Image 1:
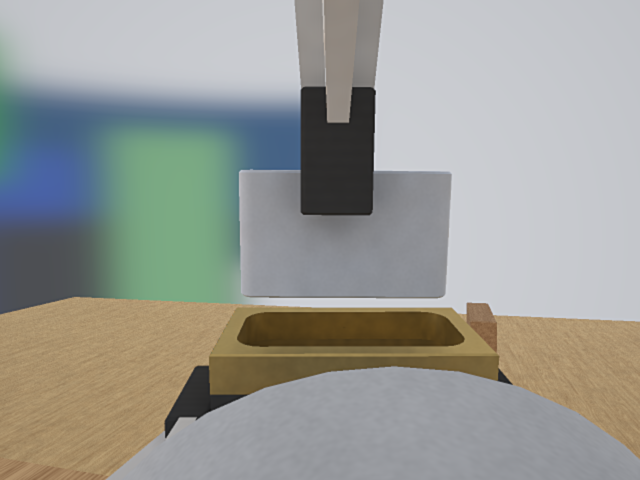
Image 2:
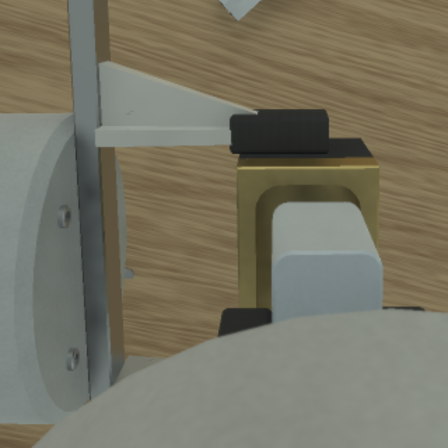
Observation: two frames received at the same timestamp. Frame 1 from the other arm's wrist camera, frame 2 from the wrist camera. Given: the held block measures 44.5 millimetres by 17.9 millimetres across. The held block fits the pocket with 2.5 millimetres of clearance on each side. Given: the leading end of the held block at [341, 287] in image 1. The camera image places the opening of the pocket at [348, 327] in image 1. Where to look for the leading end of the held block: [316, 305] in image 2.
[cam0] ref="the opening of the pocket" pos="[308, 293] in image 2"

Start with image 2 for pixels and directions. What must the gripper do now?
It's lined up and straight, so push it straight in.
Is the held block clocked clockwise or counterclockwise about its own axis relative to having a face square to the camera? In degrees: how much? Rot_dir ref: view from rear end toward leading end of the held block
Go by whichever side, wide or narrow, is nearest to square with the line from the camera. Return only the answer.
clockwise, 7 deg
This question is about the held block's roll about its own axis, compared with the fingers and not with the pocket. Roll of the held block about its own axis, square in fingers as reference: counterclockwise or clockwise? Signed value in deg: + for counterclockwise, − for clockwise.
0
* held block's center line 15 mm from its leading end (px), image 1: [342, 223]
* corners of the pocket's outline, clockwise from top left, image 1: [248, 311], [441, 311], [472, 346], [232, 346]
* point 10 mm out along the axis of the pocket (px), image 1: [349, 285]
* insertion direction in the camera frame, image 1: [0.00, 0.99, 0.16]
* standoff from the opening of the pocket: 9.1 mm
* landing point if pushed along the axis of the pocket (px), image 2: [314, 287]
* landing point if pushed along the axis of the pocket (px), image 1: [341, 325]
